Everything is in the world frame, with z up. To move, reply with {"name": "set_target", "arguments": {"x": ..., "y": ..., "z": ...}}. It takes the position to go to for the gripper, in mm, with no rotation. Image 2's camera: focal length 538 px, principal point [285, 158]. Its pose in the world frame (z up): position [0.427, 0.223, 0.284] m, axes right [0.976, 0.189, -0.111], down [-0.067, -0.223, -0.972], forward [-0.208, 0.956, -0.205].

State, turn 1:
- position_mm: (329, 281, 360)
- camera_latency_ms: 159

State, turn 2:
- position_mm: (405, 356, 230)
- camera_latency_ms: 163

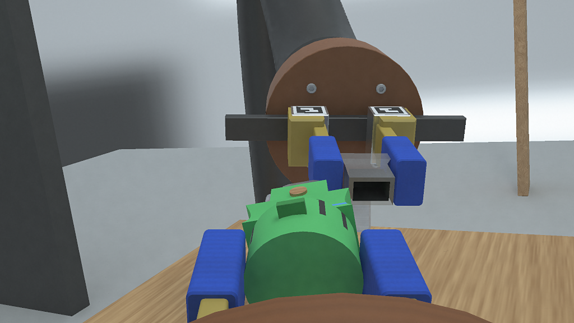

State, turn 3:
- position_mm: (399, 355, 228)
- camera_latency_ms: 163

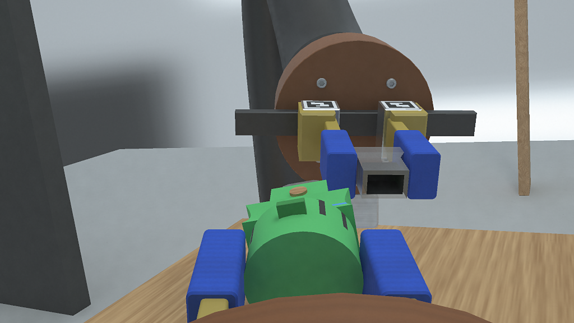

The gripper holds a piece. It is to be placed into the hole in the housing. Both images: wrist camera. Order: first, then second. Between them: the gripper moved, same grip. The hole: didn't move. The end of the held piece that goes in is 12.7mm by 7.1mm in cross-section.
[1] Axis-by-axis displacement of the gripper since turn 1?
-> (70, 74, -132)
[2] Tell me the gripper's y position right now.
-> 355
